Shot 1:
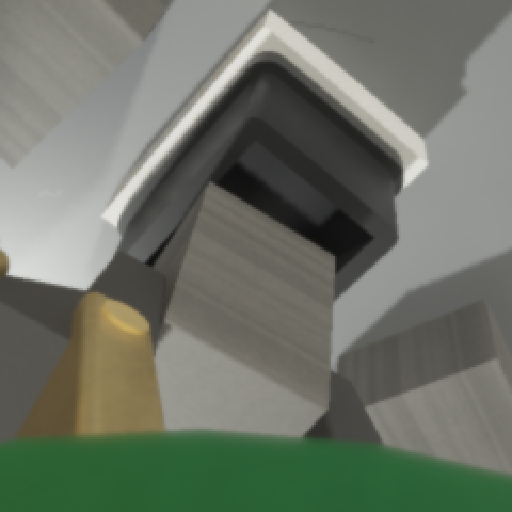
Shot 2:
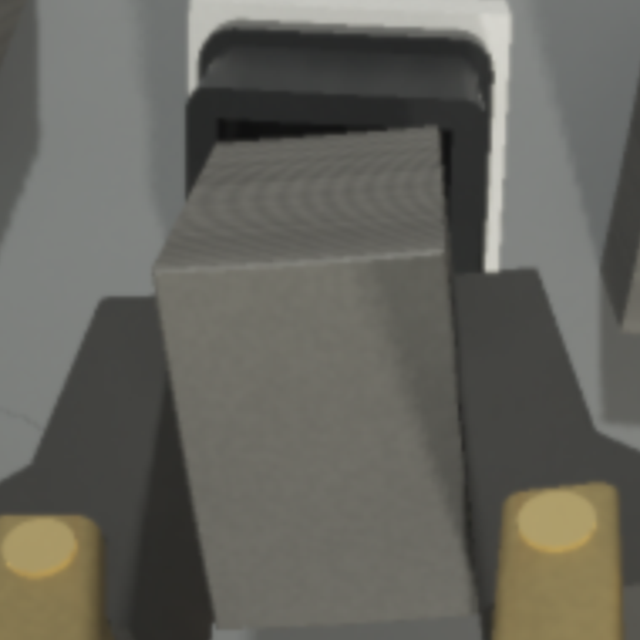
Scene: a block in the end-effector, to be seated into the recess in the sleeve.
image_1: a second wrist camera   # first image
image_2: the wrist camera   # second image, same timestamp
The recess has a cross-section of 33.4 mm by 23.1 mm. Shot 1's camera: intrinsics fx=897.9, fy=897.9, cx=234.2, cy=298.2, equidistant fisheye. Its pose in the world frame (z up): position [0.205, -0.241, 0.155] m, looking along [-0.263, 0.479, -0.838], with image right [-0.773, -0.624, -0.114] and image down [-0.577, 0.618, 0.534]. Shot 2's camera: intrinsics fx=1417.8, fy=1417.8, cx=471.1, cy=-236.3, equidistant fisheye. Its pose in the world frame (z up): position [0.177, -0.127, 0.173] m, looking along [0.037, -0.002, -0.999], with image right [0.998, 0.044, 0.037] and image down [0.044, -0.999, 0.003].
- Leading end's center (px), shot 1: [216, 296]
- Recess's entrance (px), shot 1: [244, 263]
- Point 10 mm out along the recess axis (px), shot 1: [236, 298]
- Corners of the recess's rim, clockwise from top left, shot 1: [255, 140], [374, 237], [234, 369], [121, 287]
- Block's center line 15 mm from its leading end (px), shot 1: [202, 356]
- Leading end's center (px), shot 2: [345, 289]
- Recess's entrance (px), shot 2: [330, 283]
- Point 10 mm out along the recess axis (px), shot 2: [324, 321]
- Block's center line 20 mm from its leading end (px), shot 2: [333, 377]
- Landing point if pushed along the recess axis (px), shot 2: [349, 259]
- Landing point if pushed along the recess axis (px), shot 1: [223, 267]
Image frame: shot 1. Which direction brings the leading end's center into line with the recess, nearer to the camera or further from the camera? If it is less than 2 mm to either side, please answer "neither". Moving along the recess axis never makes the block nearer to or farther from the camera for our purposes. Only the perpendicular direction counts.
neither
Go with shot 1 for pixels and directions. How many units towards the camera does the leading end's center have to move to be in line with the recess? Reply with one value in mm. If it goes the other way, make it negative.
1.5
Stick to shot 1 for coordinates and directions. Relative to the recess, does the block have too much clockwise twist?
No.
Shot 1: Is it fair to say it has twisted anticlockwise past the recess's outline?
Yes
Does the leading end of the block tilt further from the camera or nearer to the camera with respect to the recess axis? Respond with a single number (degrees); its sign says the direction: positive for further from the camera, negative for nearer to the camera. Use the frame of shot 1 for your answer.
0
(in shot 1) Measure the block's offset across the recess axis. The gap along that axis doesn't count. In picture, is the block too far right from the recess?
No
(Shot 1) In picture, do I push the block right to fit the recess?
Yes
